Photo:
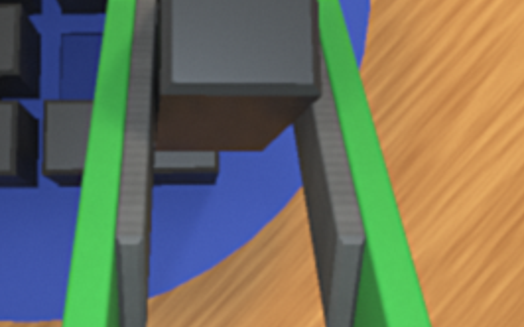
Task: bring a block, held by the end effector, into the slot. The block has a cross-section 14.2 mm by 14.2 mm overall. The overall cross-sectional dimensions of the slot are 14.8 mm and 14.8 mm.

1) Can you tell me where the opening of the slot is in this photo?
(93, 65)
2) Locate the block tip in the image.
(207, 99)
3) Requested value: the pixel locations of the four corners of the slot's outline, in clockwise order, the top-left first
(60, 33), (127, 32), (127, 97), (59, 99)
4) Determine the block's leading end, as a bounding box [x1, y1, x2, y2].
[162, 54, 254, 145]
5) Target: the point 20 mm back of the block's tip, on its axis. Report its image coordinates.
(219, 69)
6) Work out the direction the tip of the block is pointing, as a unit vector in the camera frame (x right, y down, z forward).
[-0.04, 0.25, 0.97]
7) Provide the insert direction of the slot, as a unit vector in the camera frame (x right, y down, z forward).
[0.00, 0.25, 0.97]
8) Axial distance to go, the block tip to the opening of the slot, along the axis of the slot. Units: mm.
Hard to tell from nearly end-on: probably 61 to 82 mm. A look from the side would settle it.
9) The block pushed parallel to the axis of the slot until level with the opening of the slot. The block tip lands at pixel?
(199, 159)
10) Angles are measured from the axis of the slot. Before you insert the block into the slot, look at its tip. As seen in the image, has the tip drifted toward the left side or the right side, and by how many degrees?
The left side, 2 degrees
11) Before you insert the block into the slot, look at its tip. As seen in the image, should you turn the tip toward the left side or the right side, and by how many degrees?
The right side, 2 degrees
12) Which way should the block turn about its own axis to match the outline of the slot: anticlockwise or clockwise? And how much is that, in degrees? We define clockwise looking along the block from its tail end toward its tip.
1° anticlockwise
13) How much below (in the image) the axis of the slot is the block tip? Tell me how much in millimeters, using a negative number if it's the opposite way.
20.7
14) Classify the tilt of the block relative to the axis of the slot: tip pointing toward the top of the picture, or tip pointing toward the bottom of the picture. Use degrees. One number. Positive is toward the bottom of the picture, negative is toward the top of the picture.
0
